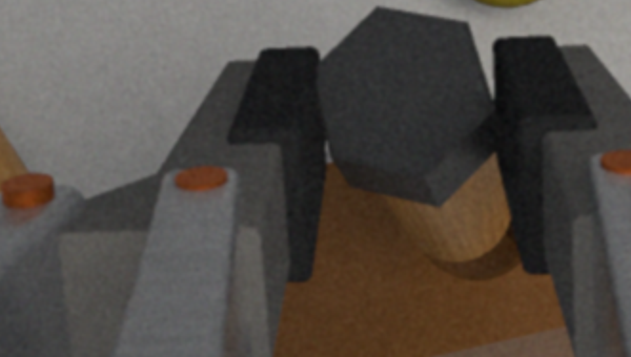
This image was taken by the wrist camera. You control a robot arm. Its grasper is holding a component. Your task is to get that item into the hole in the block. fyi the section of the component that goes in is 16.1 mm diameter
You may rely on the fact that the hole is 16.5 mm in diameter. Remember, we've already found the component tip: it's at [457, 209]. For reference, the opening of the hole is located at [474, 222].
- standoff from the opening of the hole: 15.4 mm
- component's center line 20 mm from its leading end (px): [435, 165]
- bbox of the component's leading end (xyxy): [411, 165, 503, 254]
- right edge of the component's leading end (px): [503, 210]
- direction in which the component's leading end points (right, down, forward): [0.25, 0.44, 0.86]
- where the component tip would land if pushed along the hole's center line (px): [456, 247]
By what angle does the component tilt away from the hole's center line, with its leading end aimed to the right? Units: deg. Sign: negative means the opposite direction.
8
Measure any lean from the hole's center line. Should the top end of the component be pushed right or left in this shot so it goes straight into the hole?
Right.
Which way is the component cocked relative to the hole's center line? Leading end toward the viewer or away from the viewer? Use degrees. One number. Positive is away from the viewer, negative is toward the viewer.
5
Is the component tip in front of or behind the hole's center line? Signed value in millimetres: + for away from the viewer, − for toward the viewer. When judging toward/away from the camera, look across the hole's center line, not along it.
-4.2
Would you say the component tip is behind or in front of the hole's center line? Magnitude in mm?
in front, 4.2 mm
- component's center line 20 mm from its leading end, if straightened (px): [458, 152]
